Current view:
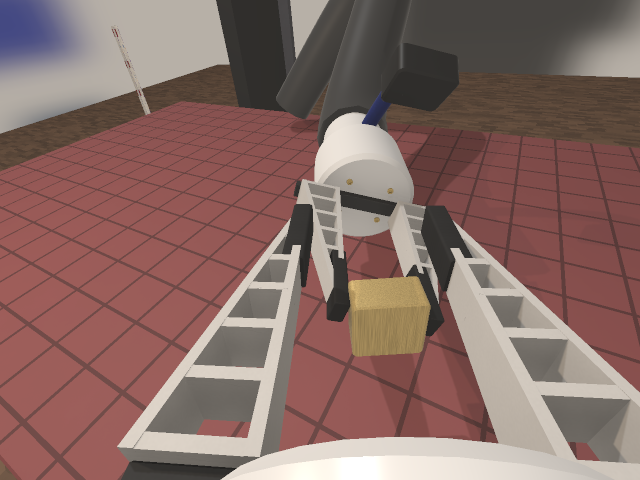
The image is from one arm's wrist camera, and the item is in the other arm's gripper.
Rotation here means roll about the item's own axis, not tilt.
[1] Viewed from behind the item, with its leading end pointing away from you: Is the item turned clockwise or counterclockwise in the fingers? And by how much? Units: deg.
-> 18° clockwise
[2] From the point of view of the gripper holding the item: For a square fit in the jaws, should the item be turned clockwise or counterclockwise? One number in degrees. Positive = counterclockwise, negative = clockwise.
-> 18
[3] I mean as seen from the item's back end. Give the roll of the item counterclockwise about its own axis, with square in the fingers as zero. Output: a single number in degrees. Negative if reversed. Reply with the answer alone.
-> -18
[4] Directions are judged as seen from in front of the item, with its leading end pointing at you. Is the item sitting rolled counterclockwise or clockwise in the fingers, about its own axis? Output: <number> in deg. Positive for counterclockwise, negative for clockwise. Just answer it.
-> 18
